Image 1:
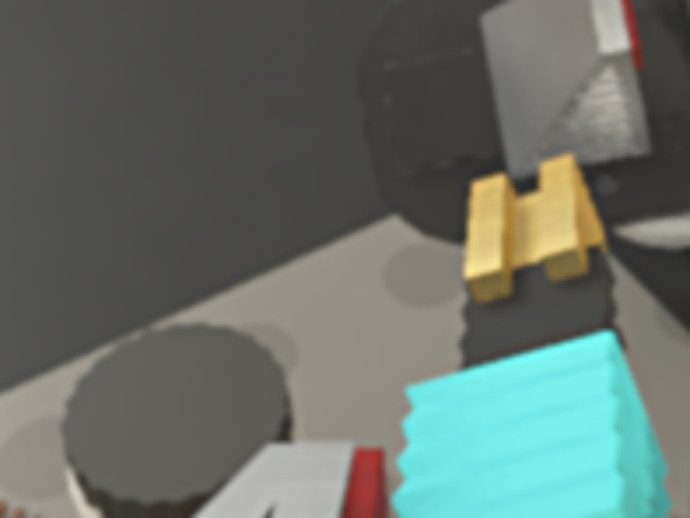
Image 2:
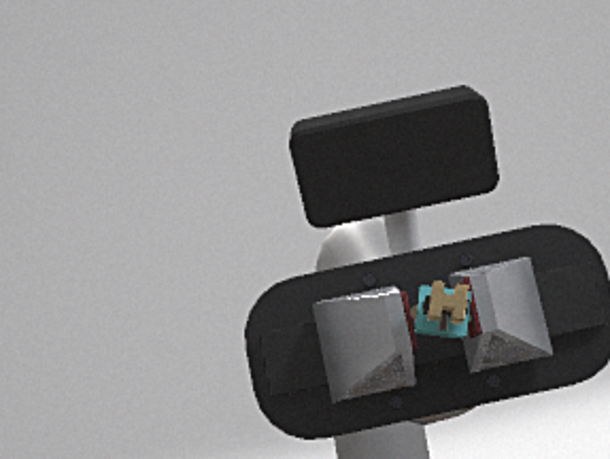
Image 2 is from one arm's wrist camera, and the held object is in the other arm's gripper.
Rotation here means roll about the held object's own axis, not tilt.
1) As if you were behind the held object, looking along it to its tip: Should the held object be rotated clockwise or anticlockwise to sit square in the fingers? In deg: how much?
Clockwise, 19.1 degrees
